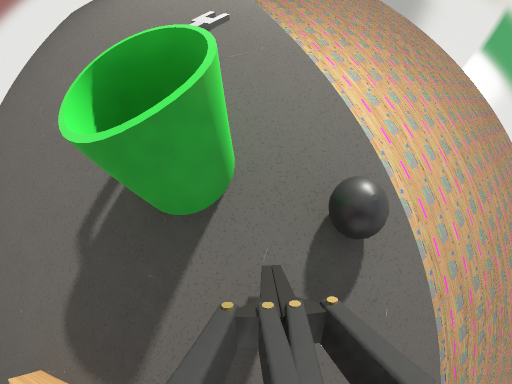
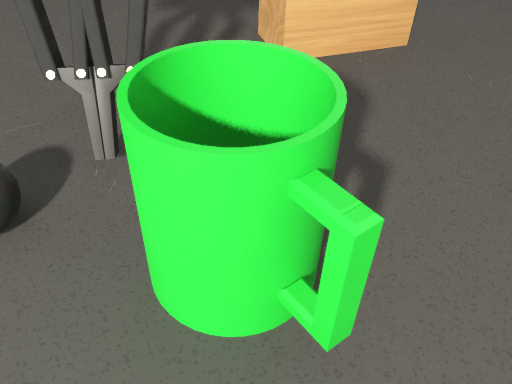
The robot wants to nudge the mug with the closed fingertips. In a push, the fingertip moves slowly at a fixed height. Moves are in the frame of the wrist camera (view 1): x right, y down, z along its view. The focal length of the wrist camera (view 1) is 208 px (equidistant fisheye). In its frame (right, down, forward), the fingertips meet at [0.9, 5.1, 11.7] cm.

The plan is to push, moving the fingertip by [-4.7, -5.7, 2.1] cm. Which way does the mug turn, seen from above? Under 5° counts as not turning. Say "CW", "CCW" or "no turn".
no turn

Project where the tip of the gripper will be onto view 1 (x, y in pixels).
[199, 184]
